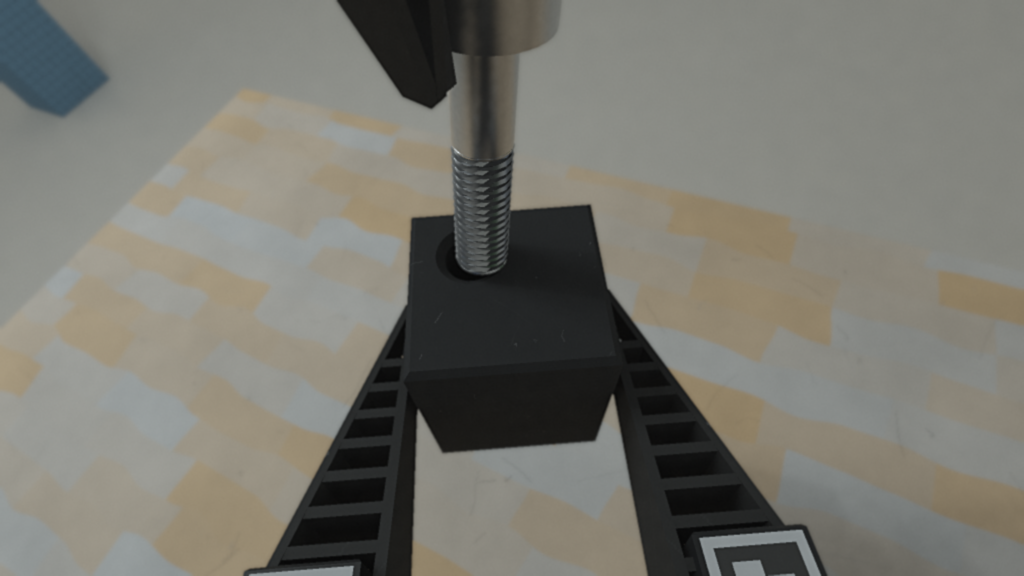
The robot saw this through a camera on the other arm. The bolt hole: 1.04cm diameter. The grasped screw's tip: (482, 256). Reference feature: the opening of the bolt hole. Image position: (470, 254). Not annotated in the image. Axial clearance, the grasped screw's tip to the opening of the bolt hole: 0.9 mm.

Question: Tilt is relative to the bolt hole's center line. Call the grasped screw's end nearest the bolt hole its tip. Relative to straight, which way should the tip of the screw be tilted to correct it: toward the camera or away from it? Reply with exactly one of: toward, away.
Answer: away
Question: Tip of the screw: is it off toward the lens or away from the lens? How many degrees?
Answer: Toward the lens, 5°
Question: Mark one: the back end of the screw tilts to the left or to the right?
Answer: right
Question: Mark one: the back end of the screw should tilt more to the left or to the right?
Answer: left
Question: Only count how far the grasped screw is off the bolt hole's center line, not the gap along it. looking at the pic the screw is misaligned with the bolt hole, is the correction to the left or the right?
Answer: to the left
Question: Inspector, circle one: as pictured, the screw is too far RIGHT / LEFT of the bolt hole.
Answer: Right
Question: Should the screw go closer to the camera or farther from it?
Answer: Farther
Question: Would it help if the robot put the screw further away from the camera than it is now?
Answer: Yes
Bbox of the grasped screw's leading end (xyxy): [457, 238, 506, 276]
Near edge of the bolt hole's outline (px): (473, 276)
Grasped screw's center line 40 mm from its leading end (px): (483, 52)
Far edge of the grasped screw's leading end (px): (478, 238)
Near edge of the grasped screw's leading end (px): (485, 275)
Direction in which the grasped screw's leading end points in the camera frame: [-0.05, 0.62, 0.78]
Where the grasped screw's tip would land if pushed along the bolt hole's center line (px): (482, 259)
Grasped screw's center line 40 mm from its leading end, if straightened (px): (456, 70)
